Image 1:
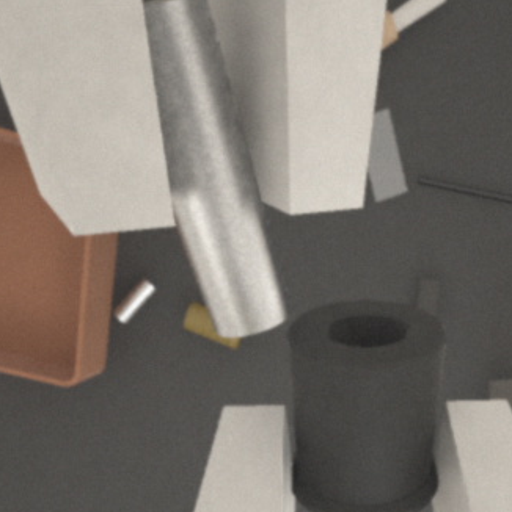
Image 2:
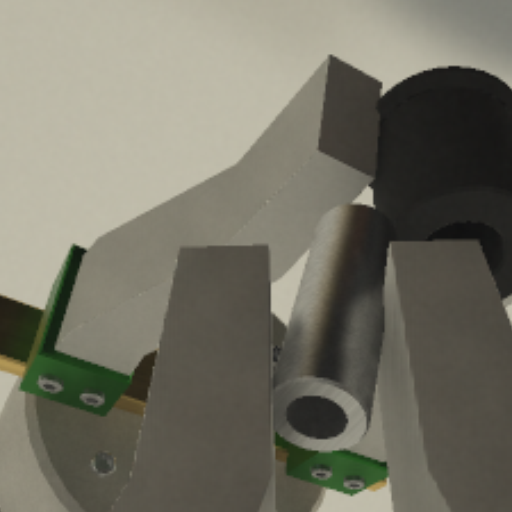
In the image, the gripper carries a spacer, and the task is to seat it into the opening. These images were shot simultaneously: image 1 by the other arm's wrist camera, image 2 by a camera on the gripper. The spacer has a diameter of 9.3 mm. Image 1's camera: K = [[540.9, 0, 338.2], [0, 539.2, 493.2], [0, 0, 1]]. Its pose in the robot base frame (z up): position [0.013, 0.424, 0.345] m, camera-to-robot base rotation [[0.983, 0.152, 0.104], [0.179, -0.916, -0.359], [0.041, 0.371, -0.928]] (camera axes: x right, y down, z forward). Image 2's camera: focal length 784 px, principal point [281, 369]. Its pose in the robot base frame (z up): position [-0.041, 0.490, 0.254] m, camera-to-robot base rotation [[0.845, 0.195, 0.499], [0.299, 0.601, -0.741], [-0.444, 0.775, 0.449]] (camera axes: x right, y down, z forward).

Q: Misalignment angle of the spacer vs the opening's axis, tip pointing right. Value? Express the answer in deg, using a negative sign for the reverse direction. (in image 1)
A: 11

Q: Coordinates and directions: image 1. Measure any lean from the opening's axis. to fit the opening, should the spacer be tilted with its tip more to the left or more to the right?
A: left

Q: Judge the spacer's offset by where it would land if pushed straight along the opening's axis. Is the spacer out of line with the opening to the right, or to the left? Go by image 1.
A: left

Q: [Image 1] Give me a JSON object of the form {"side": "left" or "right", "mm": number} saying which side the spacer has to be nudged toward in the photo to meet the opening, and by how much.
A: {"side": "right", "mm": 13.5}

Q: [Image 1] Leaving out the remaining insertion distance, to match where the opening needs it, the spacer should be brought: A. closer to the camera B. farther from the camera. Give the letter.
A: B

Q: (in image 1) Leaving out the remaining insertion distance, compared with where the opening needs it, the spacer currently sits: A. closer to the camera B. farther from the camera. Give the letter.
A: A
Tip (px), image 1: [253, 318]
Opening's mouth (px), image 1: [366, 328]
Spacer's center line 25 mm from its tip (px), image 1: [166, 47]
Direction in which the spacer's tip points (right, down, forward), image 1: [0.21, 0.75, 0.62]
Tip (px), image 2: [355, 239]
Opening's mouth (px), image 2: [462, 256]
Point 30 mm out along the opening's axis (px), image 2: [501, 472]
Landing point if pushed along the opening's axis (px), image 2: [355, 225]
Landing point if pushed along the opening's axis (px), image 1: [255, 338]
